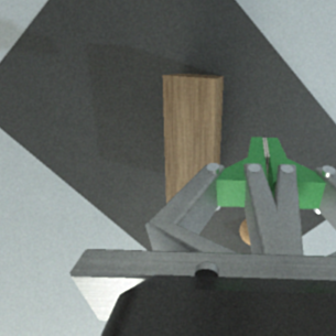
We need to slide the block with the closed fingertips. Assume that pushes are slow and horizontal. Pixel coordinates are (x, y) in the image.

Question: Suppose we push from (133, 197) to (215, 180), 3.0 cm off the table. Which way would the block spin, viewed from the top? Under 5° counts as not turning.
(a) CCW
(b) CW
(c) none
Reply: a
